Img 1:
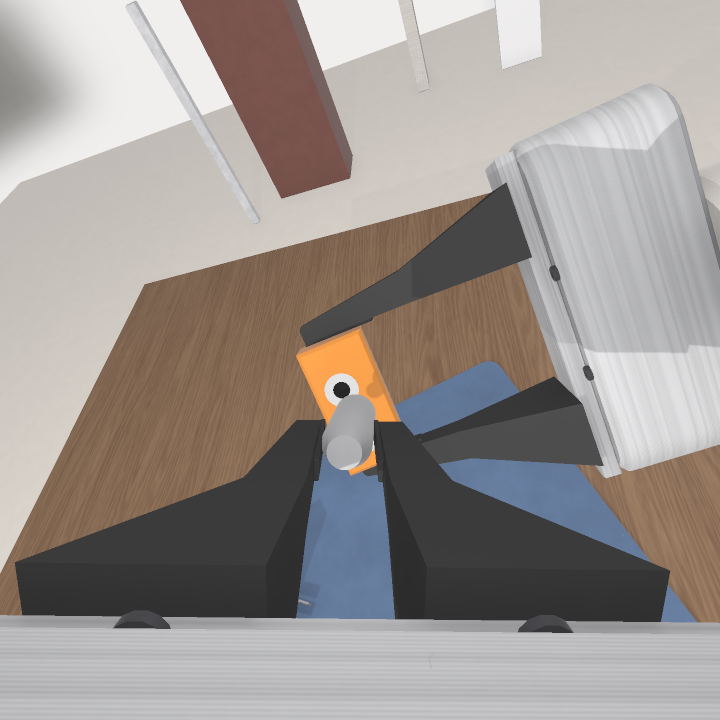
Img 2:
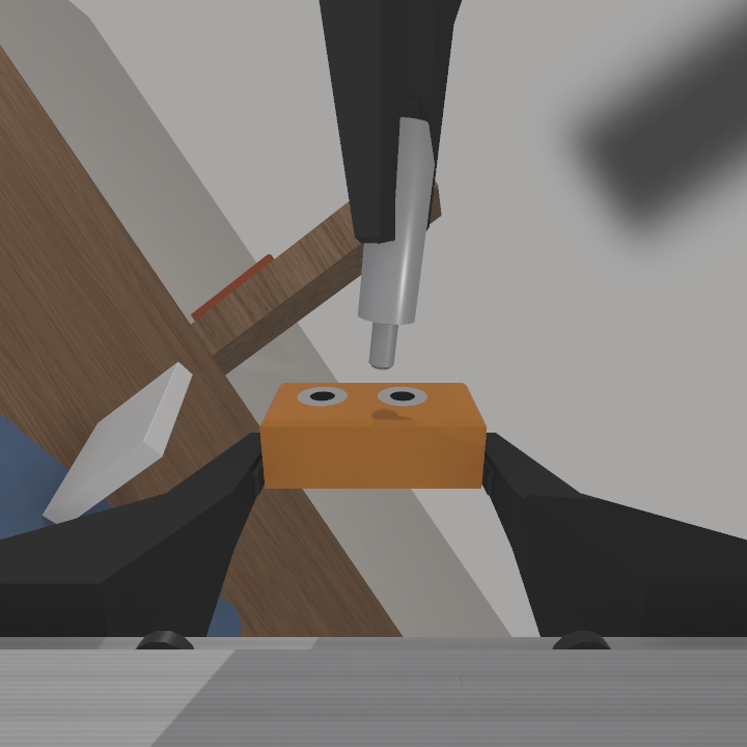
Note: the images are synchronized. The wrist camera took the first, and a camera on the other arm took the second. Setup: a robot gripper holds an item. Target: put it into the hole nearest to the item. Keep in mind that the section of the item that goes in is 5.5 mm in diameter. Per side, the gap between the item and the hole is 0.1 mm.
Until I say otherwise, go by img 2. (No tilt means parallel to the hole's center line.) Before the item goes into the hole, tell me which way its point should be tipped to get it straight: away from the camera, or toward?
Away

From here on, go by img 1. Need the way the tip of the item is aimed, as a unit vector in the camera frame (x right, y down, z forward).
[0.06, -0.11, 0.99]

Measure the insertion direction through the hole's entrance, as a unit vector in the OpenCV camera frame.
[-0.01, -0.19, 0.98]

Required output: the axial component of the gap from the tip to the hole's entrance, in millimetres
8.5

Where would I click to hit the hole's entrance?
[341, 390]

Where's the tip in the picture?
[357, 406]

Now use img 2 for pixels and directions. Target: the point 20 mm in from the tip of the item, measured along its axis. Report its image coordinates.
[390, 275]

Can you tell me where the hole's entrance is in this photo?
[402, 396]

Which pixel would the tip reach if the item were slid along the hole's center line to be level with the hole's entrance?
[380, 402]

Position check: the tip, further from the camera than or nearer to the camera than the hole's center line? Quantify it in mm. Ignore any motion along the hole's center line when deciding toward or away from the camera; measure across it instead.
3.9 mm nearer

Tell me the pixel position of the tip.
[380, 367]

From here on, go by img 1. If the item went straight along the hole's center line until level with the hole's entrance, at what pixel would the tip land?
[357, 399]

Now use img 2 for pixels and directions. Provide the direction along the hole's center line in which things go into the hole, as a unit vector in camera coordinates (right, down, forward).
[0.00, 0.94, 0.34]

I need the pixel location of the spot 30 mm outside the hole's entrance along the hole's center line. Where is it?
[405, 264]

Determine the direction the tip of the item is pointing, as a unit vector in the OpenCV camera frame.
[-0.10, 0.94, 0.32]

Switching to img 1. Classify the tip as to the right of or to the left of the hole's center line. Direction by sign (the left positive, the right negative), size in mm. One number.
-5.6

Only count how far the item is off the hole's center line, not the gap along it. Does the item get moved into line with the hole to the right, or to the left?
left
